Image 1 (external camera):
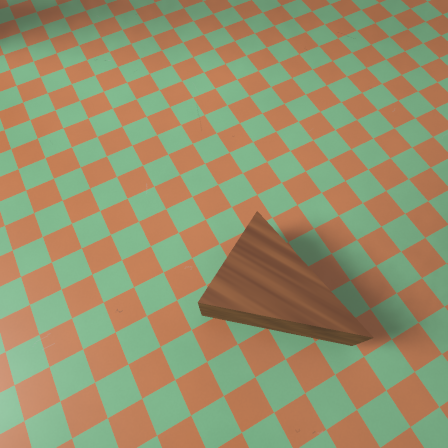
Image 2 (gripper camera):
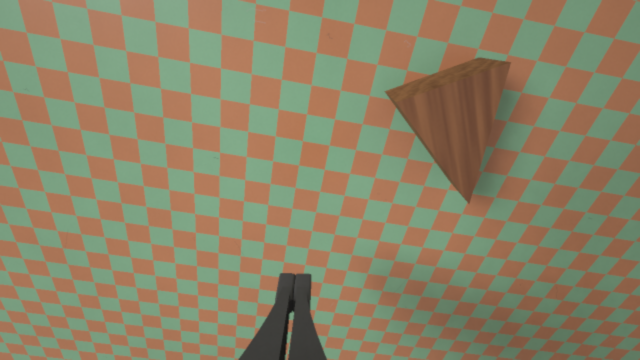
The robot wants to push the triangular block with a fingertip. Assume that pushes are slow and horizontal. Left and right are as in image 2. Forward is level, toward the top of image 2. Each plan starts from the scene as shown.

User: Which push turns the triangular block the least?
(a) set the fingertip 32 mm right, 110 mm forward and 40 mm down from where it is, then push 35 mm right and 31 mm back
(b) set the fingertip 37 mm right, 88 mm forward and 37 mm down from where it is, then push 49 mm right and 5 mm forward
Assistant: (a)

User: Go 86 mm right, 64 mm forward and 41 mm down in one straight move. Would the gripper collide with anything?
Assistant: Yes.

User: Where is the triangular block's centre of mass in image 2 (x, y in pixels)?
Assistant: [447, 121]

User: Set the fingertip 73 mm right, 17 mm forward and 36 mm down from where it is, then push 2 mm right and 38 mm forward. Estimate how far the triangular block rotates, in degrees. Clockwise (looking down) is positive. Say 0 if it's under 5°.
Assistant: -21

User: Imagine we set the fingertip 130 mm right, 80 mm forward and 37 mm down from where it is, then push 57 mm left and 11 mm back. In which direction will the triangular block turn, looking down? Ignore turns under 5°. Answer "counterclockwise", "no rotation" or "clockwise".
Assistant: no rotation

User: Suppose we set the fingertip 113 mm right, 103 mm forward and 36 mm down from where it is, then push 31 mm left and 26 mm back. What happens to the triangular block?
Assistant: It slides, and turns counterclockwise by about 20° (seen from above).

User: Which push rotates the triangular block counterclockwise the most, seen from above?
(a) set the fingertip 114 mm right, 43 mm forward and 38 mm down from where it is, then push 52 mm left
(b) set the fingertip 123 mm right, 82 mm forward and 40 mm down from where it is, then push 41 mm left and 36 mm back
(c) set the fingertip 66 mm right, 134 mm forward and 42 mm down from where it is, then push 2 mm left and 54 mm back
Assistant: (c)

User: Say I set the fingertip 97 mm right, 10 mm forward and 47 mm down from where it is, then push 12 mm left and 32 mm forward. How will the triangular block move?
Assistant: It slides along with almost no turn.
